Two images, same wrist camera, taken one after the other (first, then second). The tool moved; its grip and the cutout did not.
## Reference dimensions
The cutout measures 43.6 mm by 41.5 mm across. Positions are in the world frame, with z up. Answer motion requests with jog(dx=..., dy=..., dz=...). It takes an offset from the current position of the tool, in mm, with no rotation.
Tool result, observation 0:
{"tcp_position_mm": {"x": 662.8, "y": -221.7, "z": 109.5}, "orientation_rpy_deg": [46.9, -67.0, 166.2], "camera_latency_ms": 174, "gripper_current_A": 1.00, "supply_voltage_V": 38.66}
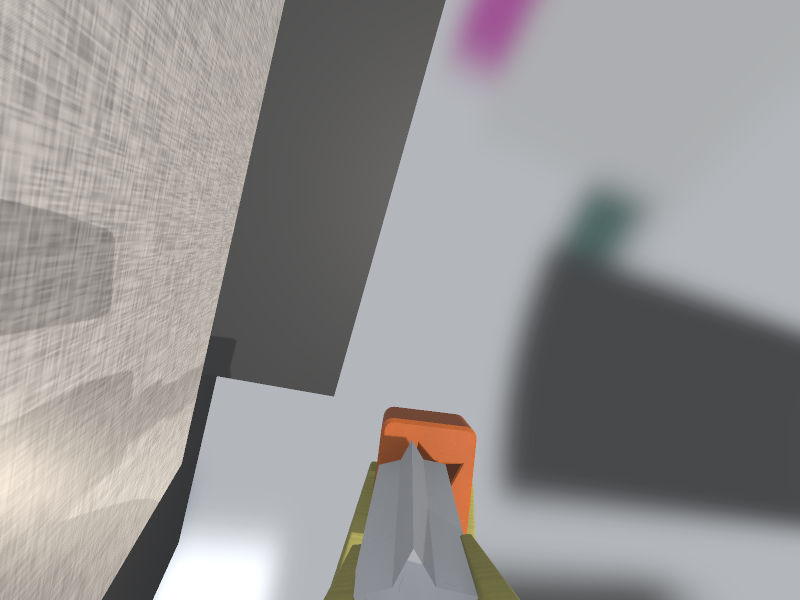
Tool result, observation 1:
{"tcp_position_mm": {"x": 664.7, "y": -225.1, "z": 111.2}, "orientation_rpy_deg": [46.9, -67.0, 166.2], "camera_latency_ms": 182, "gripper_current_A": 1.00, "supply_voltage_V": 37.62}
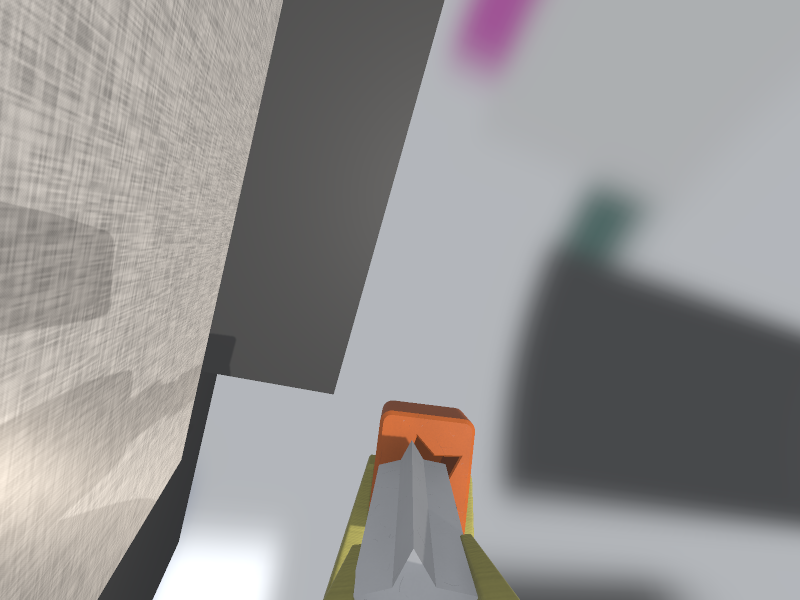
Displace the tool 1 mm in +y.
jog(dx=0.0, dy=1.0, dz=0.0)
